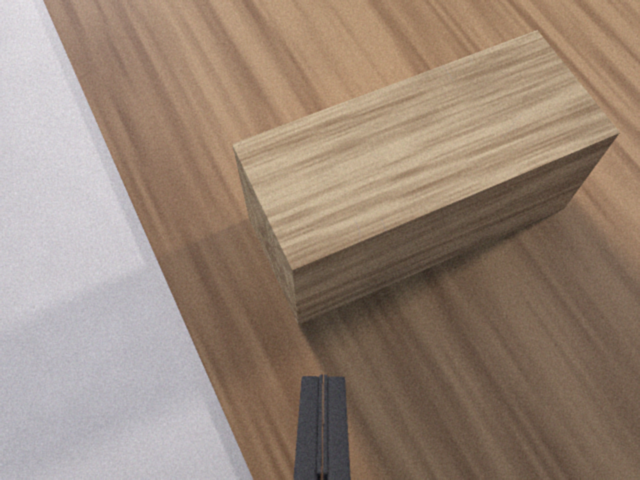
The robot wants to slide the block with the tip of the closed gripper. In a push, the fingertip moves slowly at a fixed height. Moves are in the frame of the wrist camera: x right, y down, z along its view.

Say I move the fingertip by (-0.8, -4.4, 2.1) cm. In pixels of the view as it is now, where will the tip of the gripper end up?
(289, 203)

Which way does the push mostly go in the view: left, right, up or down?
up

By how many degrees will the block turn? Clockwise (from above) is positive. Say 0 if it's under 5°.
21

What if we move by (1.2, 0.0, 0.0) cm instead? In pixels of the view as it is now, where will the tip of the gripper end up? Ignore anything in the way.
(381, 410)
